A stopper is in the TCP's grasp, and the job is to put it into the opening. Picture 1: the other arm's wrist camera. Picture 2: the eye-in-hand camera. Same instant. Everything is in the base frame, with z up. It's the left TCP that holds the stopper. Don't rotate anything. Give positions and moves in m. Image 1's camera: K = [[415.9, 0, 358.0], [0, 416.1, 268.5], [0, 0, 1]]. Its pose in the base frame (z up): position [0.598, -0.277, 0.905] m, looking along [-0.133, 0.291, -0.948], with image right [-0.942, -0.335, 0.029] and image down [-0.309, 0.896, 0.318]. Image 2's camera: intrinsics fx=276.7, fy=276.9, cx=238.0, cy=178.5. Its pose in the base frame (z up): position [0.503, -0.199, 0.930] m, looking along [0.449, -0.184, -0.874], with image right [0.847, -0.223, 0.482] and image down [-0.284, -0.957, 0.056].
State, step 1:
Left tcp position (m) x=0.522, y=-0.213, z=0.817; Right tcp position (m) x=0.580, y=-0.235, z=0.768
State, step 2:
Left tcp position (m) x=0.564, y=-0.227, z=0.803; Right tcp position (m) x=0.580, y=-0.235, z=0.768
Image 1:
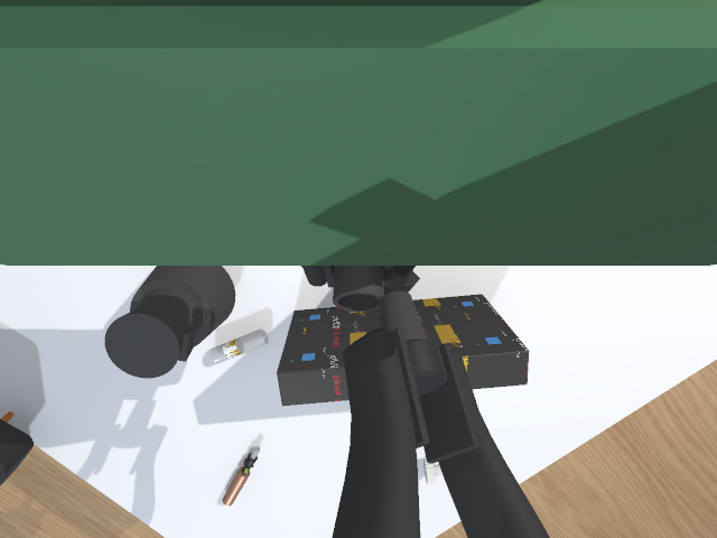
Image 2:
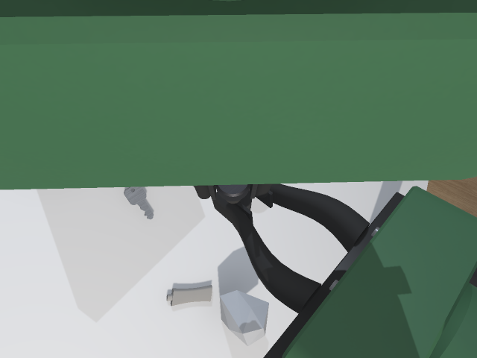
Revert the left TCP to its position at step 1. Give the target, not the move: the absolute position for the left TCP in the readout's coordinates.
x=0.522, y=-0.213, z=0.817
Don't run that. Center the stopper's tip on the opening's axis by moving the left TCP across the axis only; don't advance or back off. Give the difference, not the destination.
x=0.009, y=0.007, z=-0.003
